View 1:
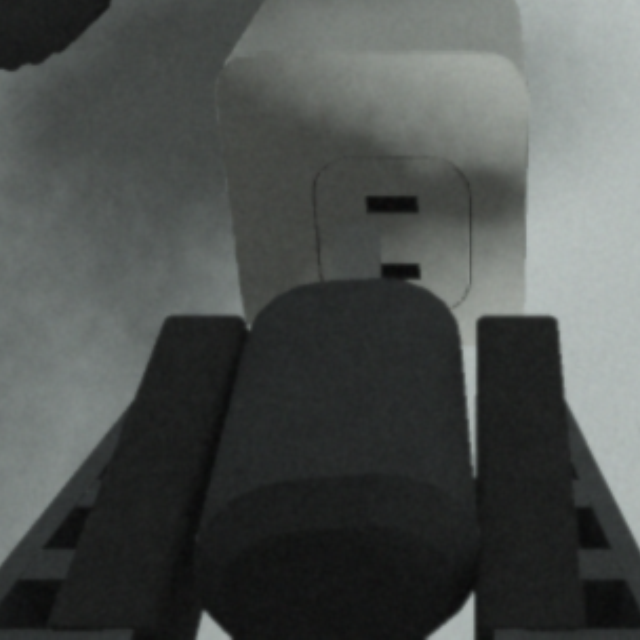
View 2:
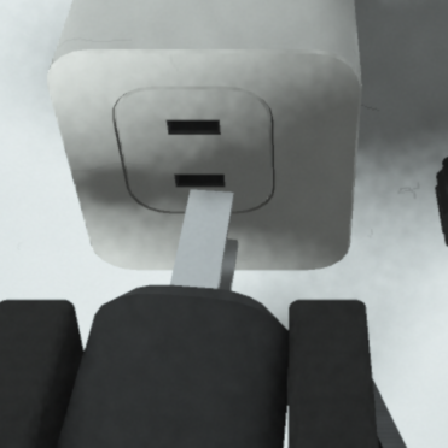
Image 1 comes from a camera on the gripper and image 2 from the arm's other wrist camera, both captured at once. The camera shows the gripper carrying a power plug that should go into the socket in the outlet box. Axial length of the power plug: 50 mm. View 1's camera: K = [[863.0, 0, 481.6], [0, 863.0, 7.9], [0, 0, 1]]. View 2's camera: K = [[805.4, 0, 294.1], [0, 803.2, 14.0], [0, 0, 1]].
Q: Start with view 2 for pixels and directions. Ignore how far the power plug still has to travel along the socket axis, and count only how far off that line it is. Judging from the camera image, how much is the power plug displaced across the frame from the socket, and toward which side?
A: 4 mm toward the right
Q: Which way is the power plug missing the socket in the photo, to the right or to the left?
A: It's missing it to the right.
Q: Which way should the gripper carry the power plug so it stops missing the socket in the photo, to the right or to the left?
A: It should carry it to the left.
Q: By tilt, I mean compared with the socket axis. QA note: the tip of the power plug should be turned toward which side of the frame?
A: Left
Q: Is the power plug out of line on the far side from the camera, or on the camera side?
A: On the far side from the camera, 2 mm.
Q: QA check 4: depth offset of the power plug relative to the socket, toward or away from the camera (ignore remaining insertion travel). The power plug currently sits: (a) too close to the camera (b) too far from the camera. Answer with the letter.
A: b
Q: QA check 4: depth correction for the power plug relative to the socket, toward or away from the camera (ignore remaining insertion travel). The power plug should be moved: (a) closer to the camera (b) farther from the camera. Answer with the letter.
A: a
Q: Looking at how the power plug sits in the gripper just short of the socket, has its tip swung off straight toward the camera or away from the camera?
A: Its tip has swung 4° toward the camera.
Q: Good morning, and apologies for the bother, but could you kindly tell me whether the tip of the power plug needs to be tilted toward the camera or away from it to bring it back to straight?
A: Away
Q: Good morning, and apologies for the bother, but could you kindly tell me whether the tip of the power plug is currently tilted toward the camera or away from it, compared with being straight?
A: Toward
